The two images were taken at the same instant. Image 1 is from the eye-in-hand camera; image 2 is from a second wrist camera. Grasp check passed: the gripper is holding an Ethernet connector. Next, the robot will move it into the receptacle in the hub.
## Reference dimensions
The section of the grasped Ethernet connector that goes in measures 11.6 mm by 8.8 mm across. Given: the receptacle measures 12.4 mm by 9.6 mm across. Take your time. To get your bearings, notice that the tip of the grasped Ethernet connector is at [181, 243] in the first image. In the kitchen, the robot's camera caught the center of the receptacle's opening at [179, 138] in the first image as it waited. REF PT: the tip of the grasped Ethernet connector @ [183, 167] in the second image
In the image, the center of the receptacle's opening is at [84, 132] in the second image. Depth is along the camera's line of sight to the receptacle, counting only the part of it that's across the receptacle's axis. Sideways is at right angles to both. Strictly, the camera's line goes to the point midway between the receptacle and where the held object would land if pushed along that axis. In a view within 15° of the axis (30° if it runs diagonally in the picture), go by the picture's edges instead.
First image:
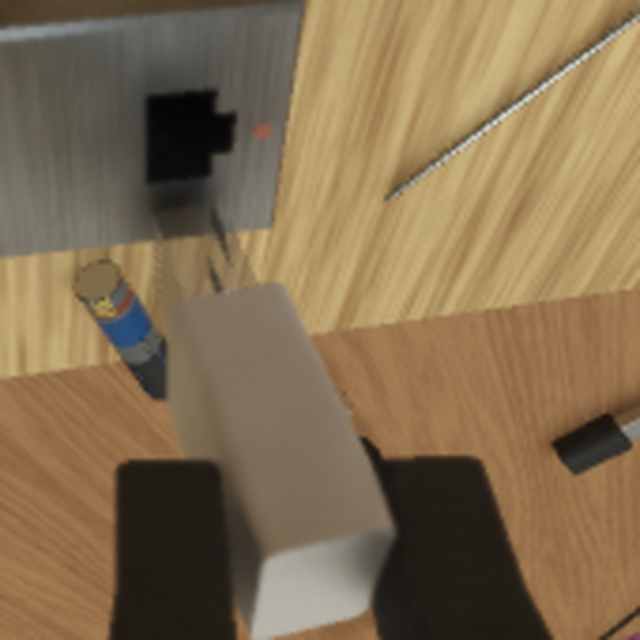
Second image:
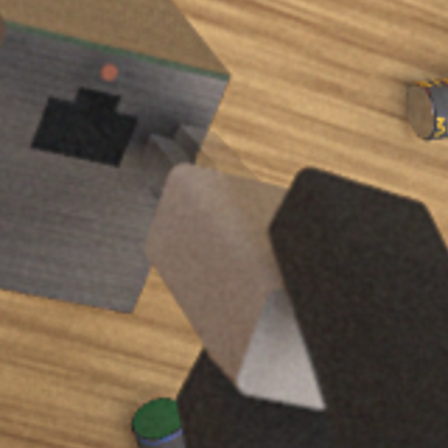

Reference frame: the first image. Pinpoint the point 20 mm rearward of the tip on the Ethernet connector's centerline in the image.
[237, 383]
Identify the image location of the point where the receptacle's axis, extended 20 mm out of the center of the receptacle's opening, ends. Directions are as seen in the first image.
[217, 284]
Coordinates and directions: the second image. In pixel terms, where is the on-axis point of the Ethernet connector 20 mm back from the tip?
[243, 244]
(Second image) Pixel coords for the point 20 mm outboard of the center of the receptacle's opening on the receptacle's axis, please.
[131, 223]
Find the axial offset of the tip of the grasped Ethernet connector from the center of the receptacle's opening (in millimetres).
3
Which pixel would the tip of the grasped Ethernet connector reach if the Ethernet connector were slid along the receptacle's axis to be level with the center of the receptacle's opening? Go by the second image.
[174, 153]
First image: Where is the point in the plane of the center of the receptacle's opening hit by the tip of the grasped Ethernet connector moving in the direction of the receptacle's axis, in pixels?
[175, 221]
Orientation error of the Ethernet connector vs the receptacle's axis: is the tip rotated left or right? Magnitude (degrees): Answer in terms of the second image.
3° left
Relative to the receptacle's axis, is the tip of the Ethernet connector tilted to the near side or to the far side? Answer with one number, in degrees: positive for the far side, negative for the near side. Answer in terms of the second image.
6
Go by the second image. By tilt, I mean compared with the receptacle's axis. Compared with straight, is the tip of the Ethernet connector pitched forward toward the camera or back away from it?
The tip is pitched back away from the camera.
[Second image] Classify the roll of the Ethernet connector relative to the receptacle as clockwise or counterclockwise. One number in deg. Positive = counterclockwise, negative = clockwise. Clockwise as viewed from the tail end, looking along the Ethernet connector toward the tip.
0
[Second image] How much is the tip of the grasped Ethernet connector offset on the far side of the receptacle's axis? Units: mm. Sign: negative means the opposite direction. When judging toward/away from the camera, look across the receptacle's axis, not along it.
9
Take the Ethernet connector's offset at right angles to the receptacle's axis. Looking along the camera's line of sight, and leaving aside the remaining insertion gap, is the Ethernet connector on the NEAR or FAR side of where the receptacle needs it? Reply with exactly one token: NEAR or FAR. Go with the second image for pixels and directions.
FAR
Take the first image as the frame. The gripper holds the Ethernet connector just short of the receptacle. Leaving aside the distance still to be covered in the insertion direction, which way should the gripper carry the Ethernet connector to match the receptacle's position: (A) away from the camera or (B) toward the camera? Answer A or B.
B
